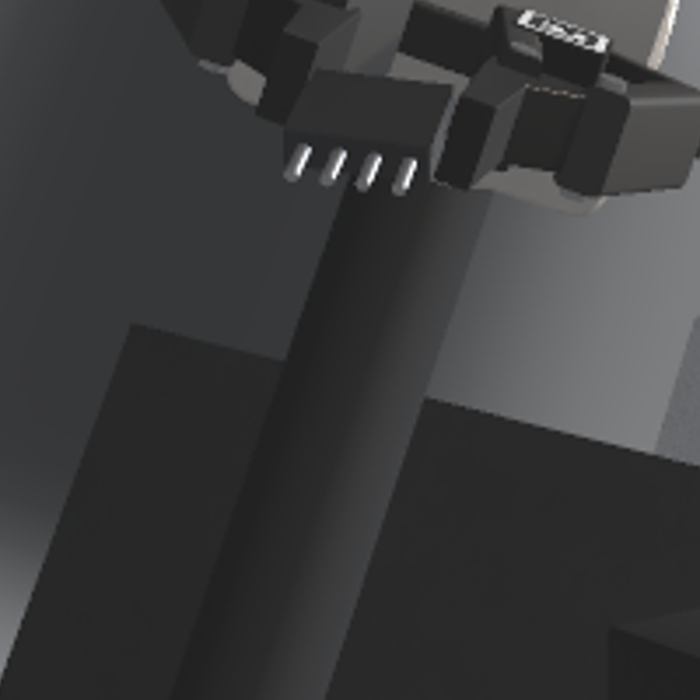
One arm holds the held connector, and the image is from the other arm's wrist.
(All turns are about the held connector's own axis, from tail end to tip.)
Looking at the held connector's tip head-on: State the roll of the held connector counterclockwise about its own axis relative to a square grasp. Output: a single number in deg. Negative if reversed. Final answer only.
13

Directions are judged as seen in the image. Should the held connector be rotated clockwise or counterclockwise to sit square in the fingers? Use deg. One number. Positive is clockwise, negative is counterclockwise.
13

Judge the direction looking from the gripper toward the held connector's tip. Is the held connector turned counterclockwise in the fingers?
no

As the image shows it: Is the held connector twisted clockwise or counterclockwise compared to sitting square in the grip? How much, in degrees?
counterclockwise, 13°
